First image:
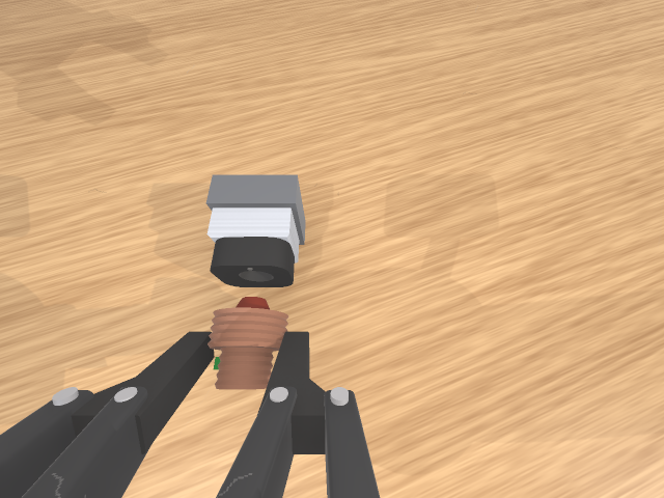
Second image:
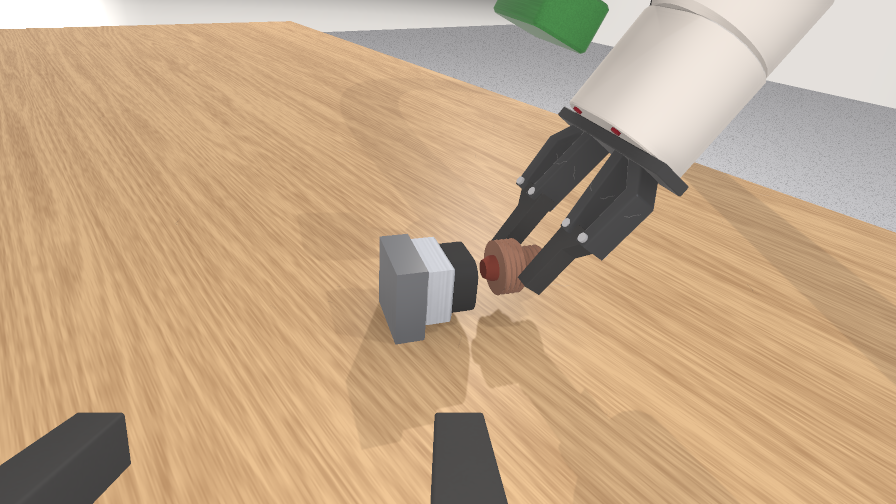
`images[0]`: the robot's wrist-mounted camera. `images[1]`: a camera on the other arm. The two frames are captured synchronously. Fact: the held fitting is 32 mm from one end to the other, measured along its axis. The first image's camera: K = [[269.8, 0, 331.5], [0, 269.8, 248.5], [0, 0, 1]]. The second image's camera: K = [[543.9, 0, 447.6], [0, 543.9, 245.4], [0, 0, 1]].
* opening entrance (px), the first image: (256, 276)
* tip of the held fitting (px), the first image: (254, 299)
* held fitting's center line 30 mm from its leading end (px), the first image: (244, 380)
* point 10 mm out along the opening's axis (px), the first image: (253, 299)
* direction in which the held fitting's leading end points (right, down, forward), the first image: [0.00, -0.91, 0.42]
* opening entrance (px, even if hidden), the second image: (465, 271)
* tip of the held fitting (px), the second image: (482, 269)
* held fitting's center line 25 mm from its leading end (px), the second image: (526, 263)
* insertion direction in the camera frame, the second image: [-0.95, 0.10, -0.31]
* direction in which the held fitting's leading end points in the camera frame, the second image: [-0.95, 0.10, -0.30]
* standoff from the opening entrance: 10 mm
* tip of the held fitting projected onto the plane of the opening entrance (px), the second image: (465, 271)
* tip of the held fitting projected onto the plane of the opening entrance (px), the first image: (256, 276)
